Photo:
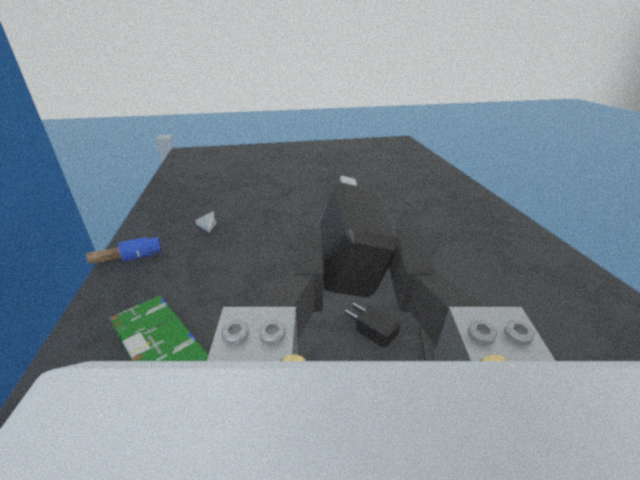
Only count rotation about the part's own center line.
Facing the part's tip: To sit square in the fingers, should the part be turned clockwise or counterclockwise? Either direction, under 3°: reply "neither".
Clockwise
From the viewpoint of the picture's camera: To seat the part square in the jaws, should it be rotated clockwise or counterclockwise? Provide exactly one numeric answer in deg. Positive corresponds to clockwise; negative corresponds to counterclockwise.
-17
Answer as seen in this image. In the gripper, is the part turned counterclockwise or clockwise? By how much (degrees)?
Clockwise, 17°
